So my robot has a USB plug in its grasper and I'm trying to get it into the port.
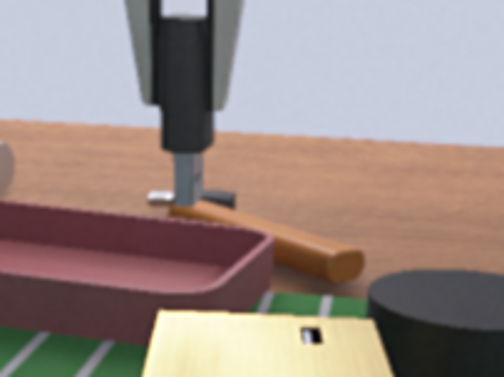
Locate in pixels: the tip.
[189, 201]
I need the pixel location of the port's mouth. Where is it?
[311, 335]
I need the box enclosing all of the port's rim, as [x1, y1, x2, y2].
[298, 325, 324, 345]
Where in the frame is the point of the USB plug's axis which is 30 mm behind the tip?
[186, 61]
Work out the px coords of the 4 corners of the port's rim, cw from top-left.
[298, 325], [320, 326], [324, 345], [301, 344]
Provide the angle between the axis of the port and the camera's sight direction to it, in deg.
71°
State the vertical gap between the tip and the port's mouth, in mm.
22.4 mm
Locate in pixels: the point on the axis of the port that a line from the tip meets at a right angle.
[317, 233]
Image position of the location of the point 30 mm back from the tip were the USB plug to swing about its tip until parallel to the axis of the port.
[189, 61]
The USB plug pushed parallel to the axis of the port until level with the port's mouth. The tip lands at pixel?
[188, 295]
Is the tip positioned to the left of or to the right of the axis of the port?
left
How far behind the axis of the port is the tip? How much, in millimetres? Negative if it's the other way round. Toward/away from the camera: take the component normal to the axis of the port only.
25.8
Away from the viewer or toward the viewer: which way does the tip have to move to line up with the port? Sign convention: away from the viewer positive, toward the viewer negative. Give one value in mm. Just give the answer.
-25.8
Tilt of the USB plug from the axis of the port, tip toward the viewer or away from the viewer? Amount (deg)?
0°
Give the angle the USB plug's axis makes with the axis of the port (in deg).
1°
